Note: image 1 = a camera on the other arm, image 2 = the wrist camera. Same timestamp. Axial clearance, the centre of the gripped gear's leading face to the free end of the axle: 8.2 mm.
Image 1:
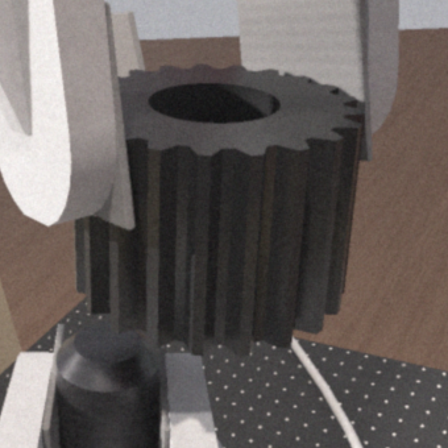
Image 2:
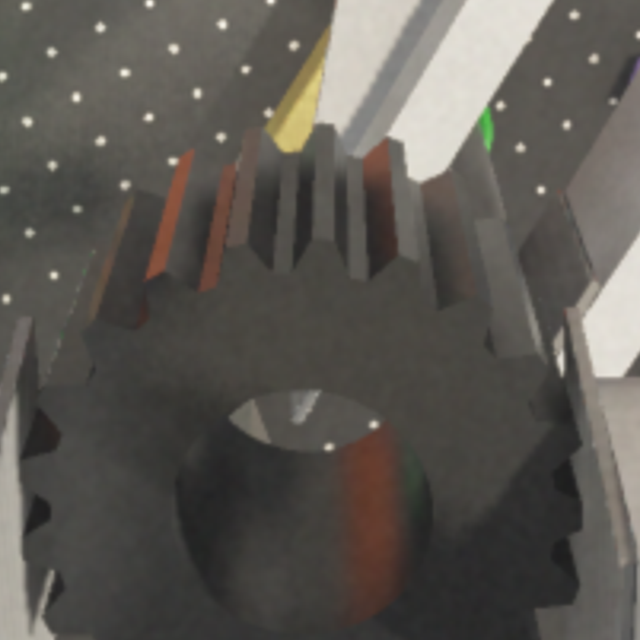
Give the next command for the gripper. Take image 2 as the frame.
Move the gripped gear 9 mm right and 6 mm away from the camera. Then slide it straight on.

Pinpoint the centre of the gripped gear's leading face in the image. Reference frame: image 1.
(206, 274)

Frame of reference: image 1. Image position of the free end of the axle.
(107, 341)

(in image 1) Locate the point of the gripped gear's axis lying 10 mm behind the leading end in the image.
(210, 186)

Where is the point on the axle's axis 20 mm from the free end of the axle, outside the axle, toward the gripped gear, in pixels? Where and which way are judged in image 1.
(105, 170)

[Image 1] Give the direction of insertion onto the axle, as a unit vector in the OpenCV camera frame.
[0.01, 0.93, 0.36]

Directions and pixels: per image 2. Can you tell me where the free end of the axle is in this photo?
(454, 372)

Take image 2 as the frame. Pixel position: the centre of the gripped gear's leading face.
(307, 350)

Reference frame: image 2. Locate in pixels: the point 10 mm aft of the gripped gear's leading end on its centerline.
(305, 429)

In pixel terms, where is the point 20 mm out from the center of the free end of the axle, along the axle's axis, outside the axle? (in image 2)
(480, 537)

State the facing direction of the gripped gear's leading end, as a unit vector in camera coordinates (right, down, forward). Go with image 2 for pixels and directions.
[0.02, -0.15, 0.99]

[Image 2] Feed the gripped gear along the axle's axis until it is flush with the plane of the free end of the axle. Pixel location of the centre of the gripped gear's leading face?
(309, 296)

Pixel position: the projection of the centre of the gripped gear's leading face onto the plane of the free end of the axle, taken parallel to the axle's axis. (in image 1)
(204, 340)

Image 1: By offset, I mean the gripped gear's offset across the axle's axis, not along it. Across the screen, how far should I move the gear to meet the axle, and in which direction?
10 mm to the left

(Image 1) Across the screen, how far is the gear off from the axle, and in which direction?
10 mm to the right

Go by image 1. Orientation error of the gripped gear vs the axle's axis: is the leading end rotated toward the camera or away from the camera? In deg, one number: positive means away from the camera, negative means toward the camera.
0
